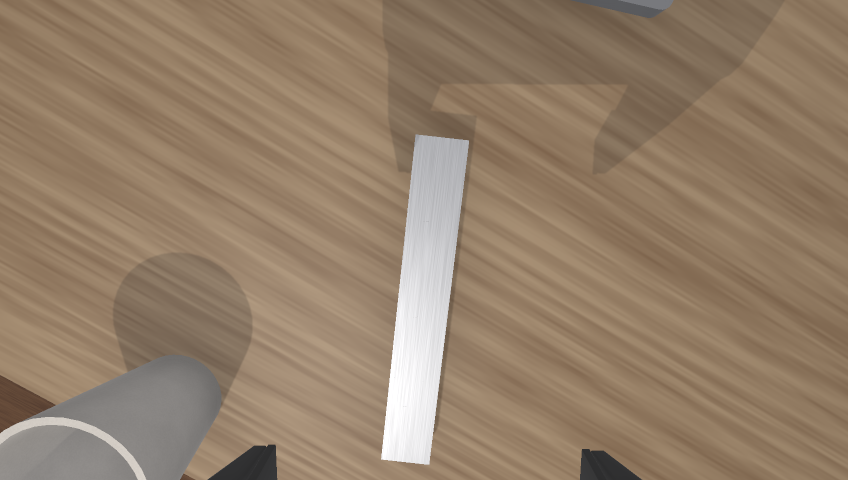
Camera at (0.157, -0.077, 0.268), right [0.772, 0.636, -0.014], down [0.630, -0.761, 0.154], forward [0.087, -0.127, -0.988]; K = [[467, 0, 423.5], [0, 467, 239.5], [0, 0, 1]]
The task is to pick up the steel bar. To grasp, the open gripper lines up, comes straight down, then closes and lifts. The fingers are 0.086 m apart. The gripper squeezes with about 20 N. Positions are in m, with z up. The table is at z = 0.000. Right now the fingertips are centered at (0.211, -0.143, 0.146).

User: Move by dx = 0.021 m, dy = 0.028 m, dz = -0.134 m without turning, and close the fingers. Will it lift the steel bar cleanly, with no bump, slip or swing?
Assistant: No.

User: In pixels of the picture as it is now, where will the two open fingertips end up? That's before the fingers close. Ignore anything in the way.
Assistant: (412, 305) and (565, 307)

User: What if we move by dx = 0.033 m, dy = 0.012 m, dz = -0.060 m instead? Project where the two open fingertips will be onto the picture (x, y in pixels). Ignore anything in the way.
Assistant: (404, 402) and (612, 405)

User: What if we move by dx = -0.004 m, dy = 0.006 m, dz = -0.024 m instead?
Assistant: (301, 404) and (559, 407)

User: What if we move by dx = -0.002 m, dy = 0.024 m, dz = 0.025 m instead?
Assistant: (297, 460) and (680, 466)

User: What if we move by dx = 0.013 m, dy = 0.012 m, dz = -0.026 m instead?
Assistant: (353, 417) and (608, 420)

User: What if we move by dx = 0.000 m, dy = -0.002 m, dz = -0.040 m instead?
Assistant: (308, 405) and (541, 408)

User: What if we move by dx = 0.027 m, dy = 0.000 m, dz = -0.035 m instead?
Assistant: (368, 452) and (605, 456)

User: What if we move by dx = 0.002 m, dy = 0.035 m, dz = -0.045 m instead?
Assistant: (375, 329) and (608, 332)
